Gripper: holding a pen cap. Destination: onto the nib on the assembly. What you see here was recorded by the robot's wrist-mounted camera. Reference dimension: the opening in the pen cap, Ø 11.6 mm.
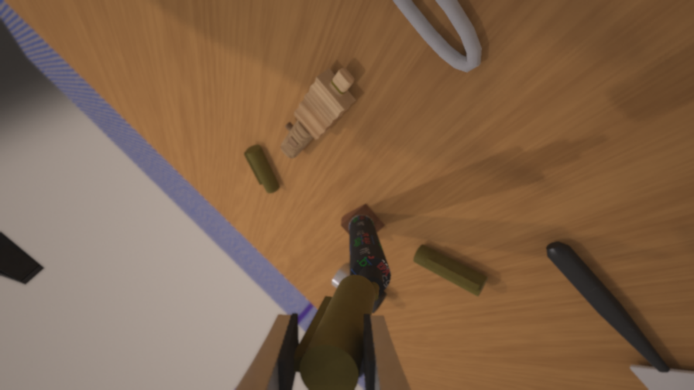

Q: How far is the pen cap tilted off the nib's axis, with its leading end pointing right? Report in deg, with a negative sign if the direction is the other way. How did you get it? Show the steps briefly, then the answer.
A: Leading end at [356, 293]
30 mm back along its center line: [341, 336]
If it were straight, that would be at [358, 336]
The difference has a component of 17.3 px left
At about 3.56 px/mm, that's 17.3 / 3.56 = 4.9 mm
Its rear end leans asin(4.9 / 30) = 9° that way, so its leading end points right
Answer: 9

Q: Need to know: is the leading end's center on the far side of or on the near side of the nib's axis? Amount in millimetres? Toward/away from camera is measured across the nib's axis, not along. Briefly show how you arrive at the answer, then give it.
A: Leading end at [356, 293], nib at [374, 297]
Gap along the axis ≈ 7.2 mm
Pushed straight on, it lands at [355, 285]
Its miss has a component of 13.6 px to the near side
Scale that way ≈ 2.45 px/mm
Offset = 13.6 / 2.45 = 5.6 mm
Answer: Near side, 5.6 mm
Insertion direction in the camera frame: [0.02, -0.15, 0.99]
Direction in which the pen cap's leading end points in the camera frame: [0.18, -0.15, 0.97]
